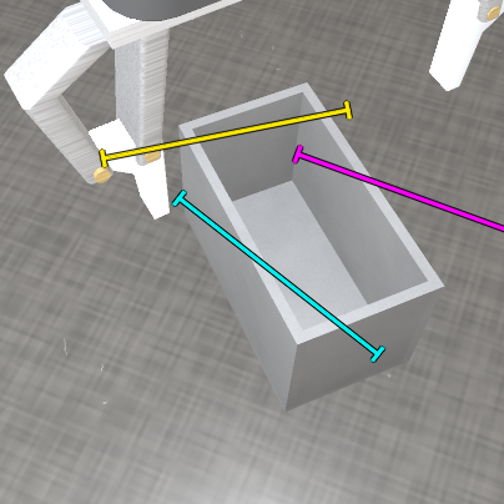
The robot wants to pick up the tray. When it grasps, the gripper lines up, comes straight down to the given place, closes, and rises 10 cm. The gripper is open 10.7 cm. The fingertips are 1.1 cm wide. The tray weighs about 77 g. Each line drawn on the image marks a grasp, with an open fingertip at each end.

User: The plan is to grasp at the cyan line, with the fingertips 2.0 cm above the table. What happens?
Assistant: A finger hits the tray on the way in.
